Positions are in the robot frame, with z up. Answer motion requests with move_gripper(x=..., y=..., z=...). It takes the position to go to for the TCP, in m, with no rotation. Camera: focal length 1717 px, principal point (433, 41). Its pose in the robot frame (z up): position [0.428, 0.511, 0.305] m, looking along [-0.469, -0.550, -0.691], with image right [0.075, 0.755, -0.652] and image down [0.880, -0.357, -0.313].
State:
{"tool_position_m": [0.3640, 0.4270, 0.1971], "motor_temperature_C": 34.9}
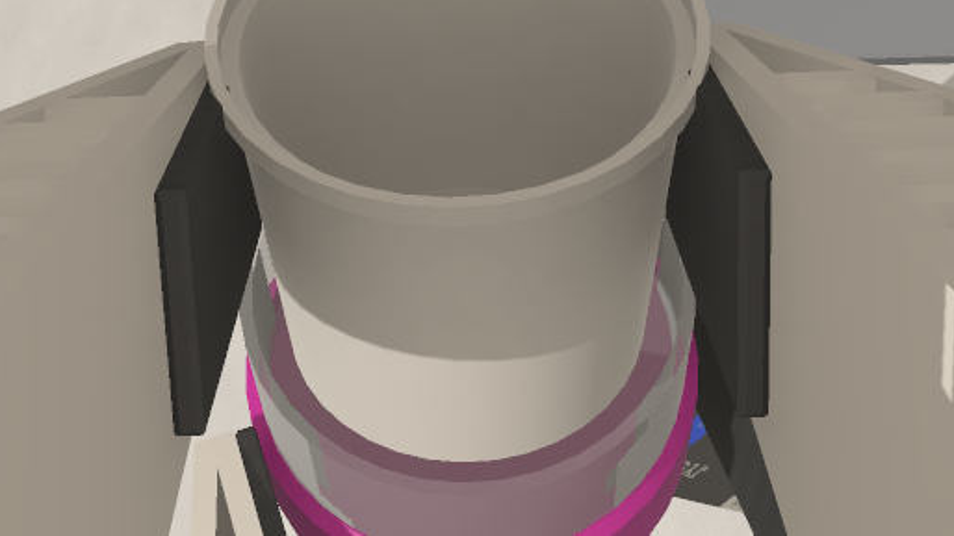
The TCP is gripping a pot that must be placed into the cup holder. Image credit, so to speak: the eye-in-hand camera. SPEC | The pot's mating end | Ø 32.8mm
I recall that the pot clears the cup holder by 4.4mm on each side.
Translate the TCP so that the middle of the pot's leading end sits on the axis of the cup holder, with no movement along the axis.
move_gripper(x=0.3585, y=0.4266, z=0.1962)

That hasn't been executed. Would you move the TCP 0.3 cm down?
move_gripper(x=0.3640, y=0.4270, z=0.1941)
